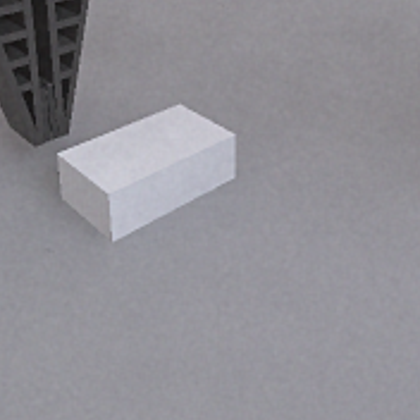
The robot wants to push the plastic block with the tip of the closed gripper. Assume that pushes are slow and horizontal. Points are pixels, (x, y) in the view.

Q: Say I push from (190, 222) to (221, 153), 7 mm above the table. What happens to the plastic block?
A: It slides, and turns counterclockwise by about 20° (seen from above).
